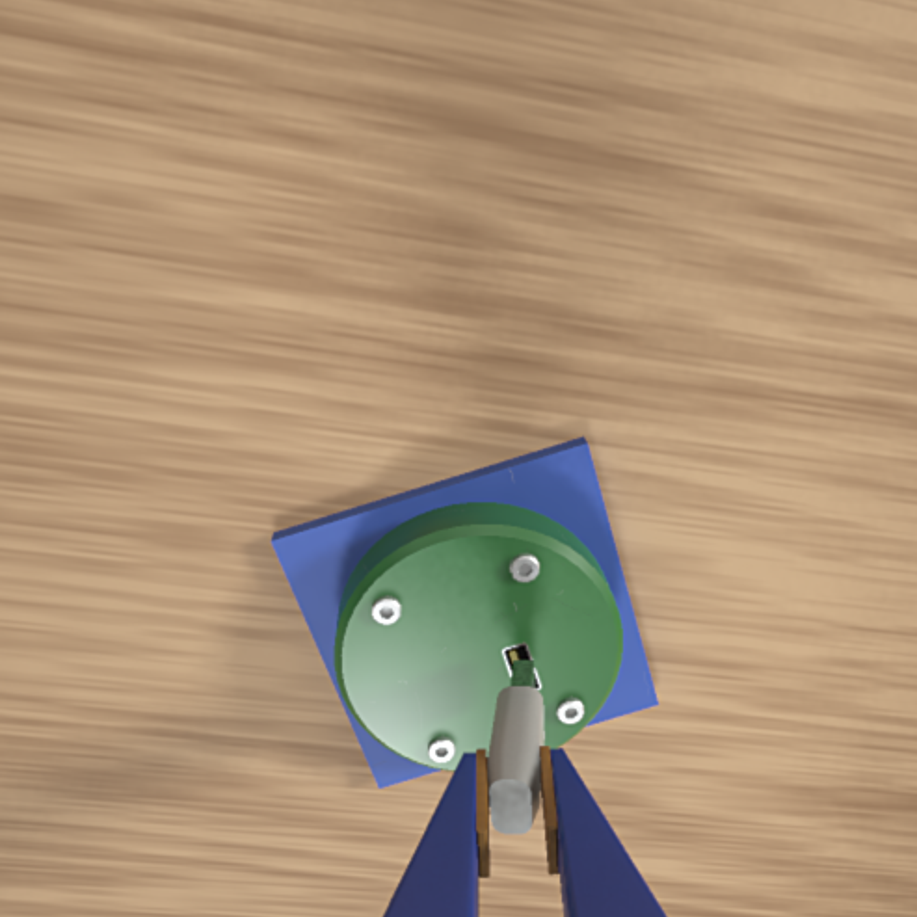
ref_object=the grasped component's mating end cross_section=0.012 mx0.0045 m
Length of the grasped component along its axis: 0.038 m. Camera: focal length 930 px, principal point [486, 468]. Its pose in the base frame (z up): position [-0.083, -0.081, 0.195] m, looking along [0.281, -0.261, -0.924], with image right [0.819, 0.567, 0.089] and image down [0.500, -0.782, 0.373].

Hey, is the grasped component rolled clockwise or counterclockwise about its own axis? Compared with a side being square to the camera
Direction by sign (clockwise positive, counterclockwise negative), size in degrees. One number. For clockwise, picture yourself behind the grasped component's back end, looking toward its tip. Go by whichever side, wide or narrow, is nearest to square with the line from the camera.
-7
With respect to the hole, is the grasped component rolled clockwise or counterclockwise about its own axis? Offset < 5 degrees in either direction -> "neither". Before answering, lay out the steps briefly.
Across its tip, its midline runs from [514, 682] to [535, 683]
Matched to the hole, that would run from [514, 684] to [534, 681]
So it's rolled about 14° clockwise
=> clockwise
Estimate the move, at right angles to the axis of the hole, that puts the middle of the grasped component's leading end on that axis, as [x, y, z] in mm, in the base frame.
[1.0, -0.9, 0.0]
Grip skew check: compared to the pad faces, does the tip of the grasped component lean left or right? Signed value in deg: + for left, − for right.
-6
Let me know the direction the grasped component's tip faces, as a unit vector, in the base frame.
[0.16, 0.11, -0.98]
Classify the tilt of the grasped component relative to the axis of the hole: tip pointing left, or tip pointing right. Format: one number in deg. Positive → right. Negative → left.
11
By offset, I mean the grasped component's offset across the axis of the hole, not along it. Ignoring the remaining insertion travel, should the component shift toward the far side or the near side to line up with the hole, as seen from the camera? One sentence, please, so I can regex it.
It should shift toward the far side.
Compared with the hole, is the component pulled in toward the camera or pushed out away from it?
Pulled in
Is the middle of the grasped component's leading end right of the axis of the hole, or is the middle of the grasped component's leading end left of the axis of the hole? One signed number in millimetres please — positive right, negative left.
0.0
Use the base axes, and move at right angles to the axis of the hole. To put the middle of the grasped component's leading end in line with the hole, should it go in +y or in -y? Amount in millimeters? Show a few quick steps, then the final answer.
Move right ≈ 0.0 mm, along [0.70, 0.72, 0.00]
Move away from the camera ≈ 1.3 mm, along [0.72, -0.70, 0.00]
y: 0.0 × 0.72 + 1.3 × -0.7 = -0.9 mm
=> -y, 0.9 mm
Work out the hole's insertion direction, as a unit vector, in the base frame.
[0.00, 0.00, -1.00]
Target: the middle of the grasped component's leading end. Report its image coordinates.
[524, 683]
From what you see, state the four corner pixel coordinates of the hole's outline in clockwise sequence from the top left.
[503, 650], [525, 643], [540, 688], [518, 694]
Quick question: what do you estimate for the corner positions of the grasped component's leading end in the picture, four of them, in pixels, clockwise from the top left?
[513, 659], [534, 659], [535, 706], [515, 705]
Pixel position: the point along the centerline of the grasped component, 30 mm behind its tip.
[514, 775]
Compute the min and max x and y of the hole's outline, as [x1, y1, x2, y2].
[503, 643, 540, 694]
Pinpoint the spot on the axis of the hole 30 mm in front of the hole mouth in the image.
[540, 756]
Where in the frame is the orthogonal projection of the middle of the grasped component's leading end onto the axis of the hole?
[525, 687]
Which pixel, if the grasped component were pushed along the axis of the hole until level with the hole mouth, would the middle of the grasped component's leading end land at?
[520, 664]
